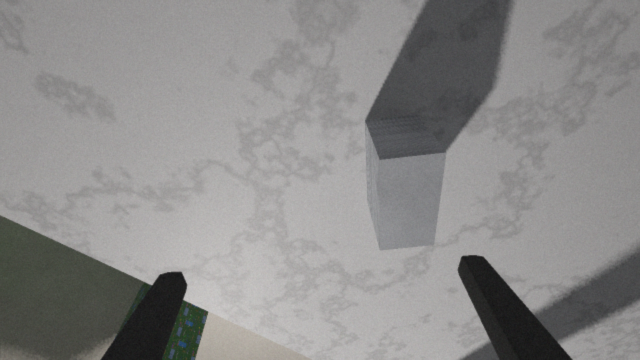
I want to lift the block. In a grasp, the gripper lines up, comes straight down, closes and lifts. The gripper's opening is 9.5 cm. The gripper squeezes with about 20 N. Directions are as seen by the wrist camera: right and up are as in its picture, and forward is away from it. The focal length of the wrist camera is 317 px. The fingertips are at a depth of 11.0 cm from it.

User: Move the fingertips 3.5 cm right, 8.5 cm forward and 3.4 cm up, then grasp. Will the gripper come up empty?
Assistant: No

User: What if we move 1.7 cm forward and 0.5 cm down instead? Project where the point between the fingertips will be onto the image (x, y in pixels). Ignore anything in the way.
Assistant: [322, 271]

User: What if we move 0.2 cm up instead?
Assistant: [322, 264]
